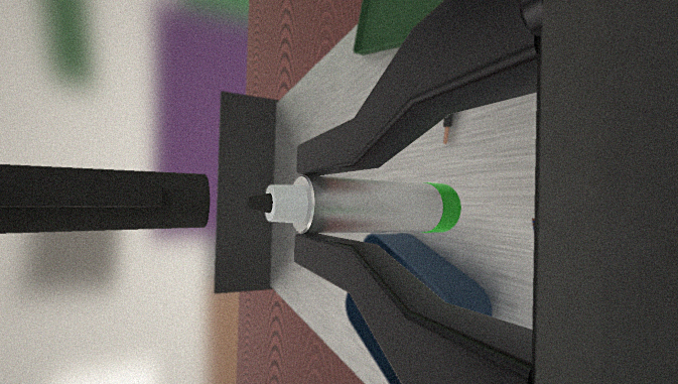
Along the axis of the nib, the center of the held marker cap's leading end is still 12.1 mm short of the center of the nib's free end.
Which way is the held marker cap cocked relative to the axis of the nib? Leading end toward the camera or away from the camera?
away
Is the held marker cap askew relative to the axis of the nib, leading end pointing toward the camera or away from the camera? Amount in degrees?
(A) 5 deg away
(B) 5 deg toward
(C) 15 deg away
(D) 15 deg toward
A
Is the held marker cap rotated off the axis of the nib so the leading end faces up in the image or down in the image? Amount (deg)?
up, 1 deg
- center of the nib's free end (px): (248, 202)
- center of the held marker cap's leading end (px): (205, 200)
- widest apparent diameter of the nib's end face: 12 px
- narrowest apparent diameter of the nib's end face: 3 px
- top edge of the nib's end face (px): (248, 196)
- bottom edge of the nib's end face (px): (247, 208)
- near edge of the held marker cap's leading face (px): (210, 200)
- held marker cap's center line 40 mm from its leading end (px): (22, 199)
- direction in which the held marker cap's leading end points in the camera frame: [0.90, 0.01, 0.43]
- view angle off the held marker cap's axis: 80 deg
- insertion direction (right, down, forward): [0.94, 0.03, 0.35]
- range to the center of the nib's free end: 8.5 cm
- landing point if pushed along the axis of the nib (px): (247, 201)
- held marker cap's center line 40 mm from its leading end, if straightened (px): (28, 195)
